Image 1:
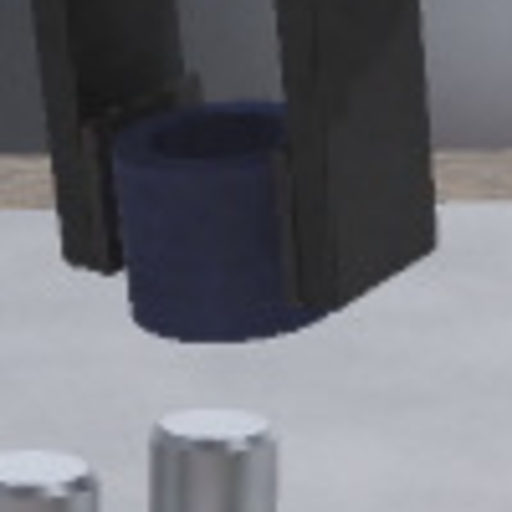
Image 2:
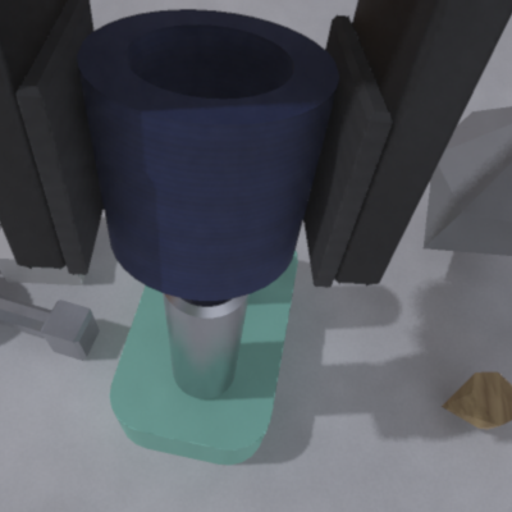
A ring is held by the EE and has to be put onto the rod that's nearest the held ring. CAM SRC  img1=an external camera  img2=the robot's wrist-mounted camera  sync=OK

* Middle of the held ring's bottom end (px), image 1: [237, 304]
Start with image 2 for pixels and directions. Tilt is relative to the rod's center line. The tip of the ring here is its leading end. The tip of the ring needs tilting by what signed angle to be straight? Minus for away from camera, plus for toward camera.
-9.7°
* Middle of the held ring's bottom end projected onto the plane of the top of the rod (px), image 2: [203, 293]
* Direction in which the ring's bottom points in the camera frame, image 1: [0.10, 0.91, 0.40]
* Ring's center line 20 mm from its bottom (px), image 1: [220, 141]
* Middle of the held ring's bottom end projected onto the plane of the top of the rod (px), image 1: [236, 417]
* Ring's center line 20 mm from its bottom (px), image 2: [210, 66]
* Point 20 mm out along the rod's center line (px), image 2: [209, 176]
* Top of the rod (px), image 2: [206, 275]
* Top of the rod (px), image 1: [214, 423]
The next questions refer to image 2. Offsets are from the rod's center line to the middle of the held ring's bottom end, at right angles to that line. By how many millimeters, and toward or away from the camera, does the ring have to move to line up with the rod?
4 mm away from the camera.
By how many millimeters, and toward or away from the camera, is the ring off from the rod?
4 mm toward the camera.
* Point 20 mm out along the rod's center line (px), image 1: [216, 256]
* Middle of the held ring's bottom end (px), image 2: [203, 234]
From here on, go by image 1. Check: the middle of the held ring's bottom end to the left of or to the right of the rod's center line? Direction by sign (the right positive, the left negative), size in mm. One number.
+3
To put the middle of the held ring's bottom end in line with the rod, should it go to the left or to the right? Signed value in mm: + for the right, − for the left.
-3
